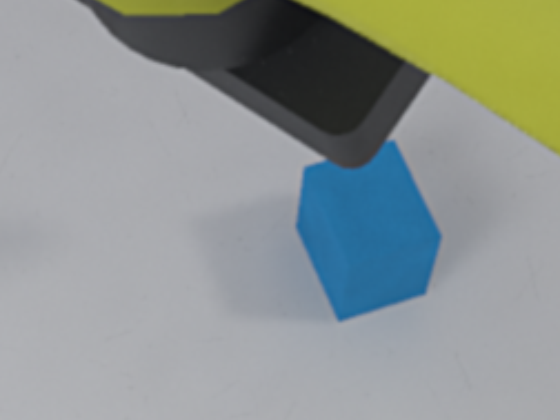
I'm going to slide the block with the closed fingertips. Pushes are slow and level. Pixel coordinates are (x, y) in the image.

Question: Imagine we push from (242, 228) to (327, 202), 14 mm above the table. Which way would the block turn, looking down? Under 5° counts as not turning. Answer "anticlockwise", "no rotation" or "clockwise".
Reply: clockwise

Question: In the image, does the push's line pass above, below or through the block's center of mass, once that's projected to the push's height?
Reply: Above it

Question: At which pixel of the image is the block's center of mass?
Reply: (366, 232)

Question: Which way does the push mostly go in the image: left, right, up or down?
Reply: right
